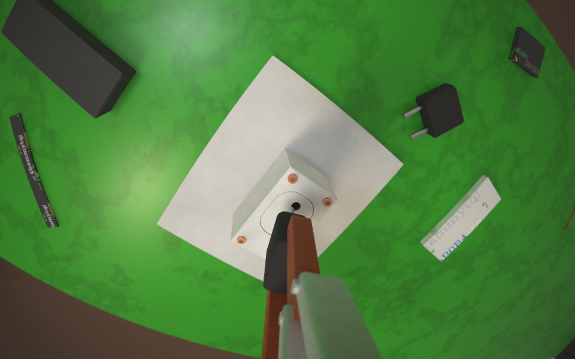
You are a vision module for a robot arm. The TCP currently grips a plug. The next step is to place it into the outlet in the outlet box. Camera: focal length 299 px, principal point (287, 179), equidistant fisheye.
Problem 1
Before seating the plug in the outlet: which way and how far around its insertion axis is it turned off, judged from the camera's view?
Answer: counterclockwise 23°

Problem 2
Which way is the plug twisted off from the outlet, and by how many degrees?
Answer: Counterclockwise, 23°

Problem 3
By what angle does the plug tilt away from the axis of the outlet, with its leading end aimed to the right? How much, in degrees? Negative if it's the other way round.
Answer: 6

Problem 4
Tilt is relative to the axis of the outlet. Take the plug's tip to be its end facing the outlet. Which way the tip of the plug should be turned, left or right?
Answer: It should be turned to the left.

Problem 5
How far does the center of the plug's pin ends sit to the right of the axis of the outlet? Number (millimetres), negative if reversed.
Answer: -1.0

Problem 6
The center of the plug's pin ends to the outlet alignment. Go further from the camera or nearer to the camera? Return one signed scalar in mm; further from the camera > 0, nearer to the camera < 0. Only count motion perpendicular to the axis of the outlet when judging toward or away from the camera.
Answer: 1.1

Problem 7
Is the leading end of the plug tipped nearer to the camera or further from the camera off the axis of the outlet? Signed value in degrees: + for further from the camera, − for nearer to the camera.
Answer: 3

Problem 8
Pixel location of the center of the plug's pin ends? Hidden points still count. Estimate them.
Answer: (286, 221)

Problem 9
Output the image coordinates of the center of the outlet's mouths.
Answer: (287, 216)

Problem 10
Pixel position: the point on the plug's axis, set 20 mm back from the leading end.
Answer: (286, 239)

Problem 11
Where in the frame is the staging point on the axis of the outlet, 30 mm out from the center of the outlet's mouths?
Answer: (292, 242)

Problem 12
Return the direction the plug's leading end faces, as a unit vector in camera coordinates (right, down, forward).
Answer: [0.00, -0.38, 0.92]

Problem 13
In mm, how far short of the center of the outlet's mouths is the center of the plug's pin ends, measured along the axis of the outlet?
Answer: 8.0 mm

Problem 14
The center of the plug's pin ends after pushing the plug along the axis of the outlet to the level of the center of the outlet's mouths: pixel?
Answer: (285, 215)

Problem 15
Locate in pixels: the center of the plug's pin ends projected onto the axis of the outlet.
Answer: (288, 222)
